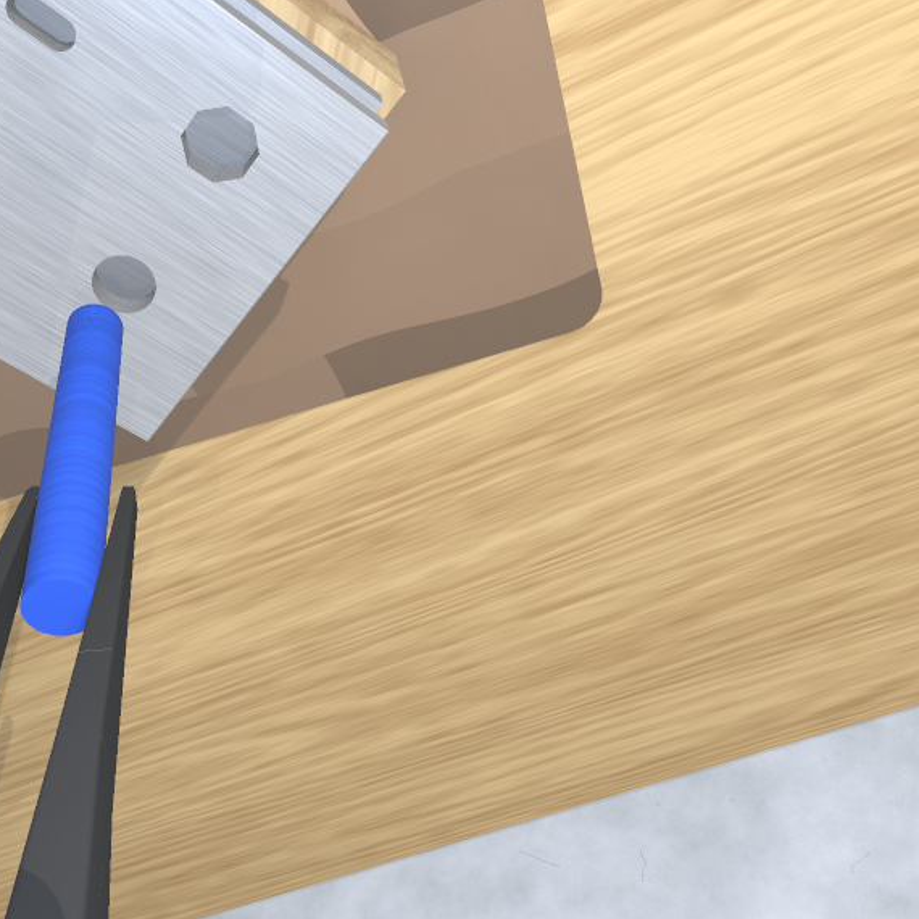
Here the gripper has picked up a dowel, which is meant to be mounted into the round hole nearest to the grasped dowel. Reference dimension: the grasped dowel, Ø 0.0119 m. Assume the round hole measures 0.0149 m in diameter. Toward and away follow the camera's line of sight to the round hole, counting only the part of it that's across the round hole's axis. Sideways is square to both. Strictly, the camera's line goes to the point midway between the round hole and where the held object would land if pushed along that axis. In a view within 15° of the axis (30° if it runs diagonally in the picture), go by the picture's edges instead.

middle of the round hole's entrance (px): [123, 284]
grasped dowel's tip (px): [95, 328]
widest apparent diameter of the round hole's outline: 65 px
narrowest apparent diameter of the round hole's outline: 57 px
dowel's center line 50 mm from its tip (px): [77, 470]
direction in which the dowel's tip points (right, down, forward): [-0.10, -0.59, 0.80]
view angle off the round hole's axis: 28°
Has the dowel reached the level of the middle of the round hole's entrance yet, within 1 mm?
no
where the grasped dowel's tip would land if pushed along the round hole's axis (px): [109, 284]
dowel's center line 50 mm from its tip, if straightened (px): [49, 465]
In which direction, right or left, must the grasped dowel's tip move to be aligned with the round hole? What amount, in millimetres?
right, 3.1 mm
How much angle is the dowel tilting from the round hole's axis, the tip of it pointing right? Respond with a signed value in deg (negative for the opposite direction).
-6
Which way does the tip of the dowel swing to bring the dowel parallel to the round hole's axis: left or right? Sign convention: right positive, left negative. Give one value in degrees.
6
